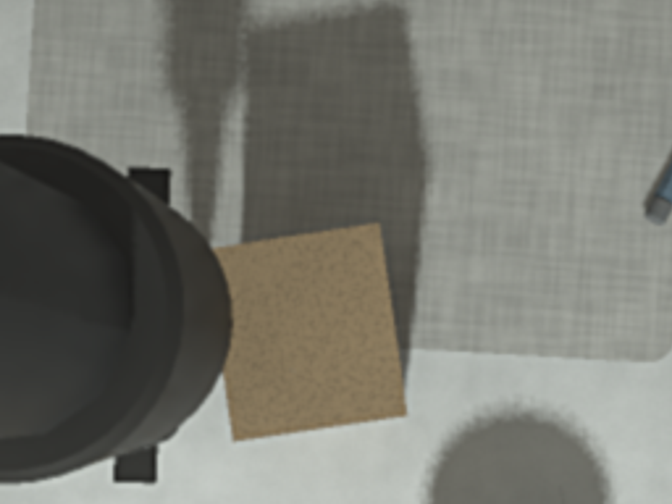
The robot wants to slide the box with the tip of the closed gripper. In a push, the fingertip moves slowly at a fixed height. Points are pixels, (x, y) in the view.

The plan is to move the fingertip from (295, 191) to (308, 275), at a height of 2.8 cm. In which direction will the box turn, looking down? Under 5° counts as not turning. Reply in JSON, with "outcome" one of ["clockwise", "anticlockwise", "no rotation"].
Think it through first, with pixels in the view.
In the view, it goes mostly down.
The center of mass is at (314, 334).
The push's line passes through the center of mass.
Pushing down, through the center of mass, slides it with almost no turn.
Answer: {"outcome": "no rotation"}
